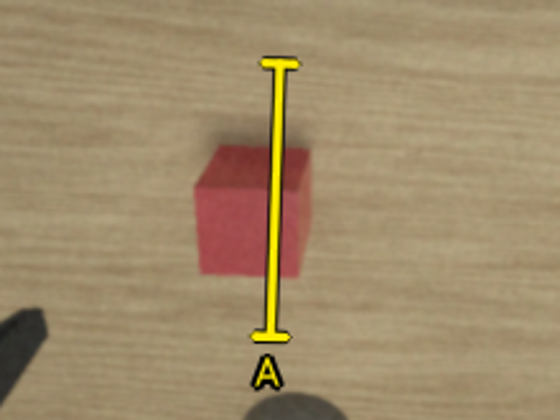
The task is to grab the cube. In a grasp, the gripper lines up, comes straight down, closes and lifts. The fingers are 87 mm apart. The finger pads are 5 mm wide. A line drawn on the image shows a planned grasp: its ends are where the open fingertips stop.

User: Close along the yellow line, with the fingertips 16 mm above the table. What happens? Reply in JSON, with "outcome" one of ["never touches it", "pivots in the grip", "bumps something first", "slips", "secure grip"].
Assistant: {"outcome": "secure grip"}
